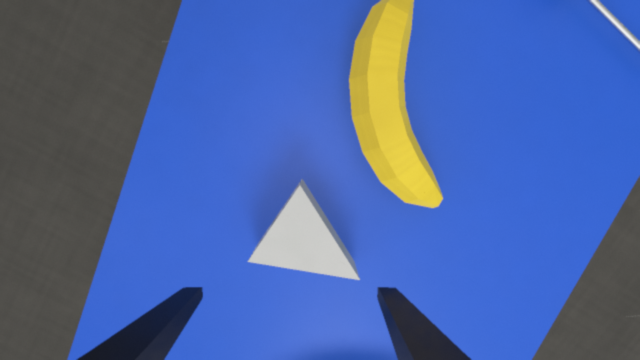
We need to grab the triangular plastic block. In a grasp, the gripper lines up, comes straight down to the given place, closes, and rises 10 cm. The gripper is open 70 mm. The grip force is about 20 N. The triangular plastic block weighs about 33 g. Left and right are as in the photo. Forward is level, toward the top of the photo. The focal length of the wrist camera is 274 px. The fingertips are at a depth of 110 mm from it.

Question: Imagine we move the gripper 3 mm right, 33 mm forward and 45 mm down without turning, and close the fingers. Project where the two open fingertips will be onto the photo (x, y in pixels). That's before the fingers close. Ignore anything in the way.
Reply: (238, 189) and (366, 190)

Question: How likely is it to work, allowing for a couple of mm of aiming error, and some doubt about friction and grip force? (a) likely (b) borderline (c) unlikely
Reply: b
